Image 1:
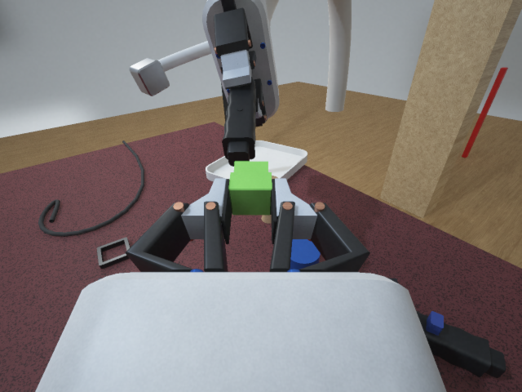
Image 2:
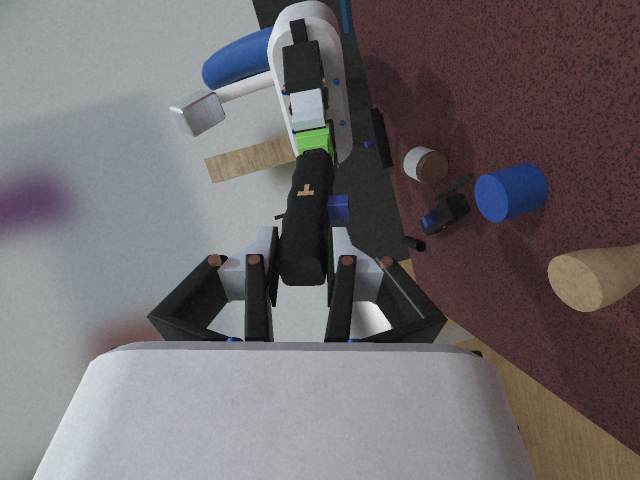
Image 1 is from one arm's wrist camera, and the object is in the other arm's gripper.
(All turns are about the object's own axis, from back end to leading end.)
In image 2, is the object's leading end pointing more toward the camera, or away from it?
Away
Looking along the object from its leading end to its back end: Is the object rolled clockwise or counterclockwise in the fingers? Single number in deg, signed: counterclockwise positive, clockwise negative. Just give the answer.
-10
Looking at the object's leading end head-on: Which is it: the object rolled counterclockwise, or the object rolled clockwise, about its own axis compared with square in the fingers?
Clockwise
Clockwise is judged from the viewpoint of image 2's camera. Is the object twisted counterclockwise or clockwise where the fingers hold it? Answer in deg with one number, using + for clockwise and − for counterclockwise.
-10
